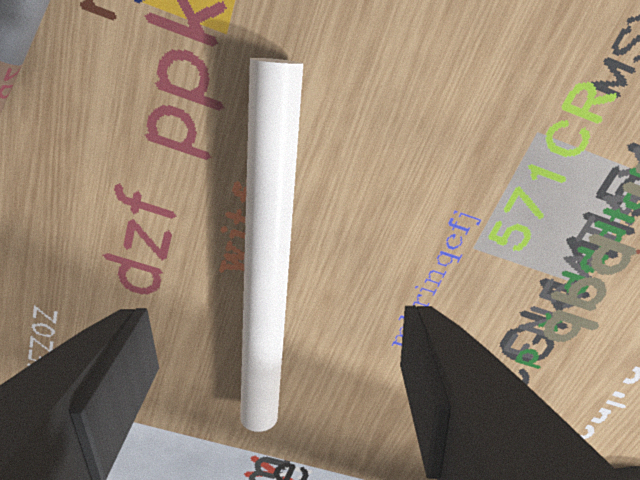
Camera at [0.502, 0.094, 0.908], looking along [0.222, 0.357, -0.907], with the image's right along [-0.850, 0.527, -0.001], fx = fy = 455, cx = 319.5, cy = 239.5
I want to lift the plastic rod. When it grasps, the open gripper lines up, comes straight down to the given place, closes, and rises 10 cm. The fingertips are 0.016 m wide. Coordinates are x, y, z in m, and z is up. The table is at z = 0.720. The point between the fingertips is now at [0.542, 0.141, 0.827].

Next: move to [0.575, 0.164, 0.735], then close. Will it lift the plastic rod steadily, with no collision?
No

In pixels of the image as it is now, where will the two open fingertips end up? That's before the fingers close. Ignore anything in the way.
[200, 276] and [324, 275]
